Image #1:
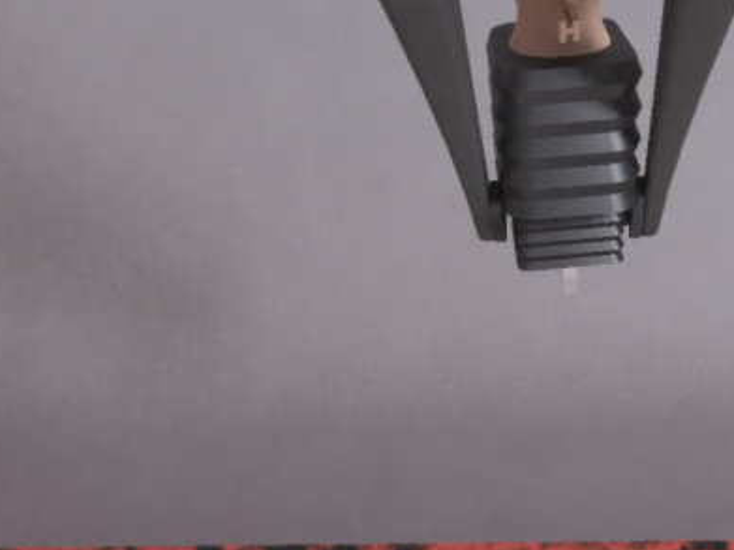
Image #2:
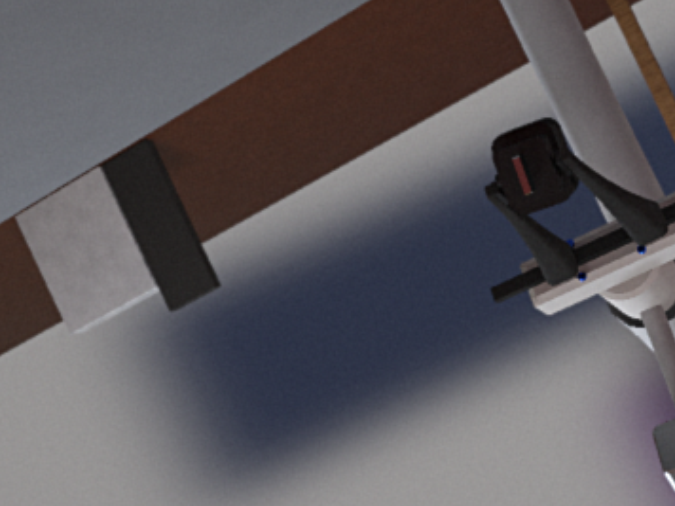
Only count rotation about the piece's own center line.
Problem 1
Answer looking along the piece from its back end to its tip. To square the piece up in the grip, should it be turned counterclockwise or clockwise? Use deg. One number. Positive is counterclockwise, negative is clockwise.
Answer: -7
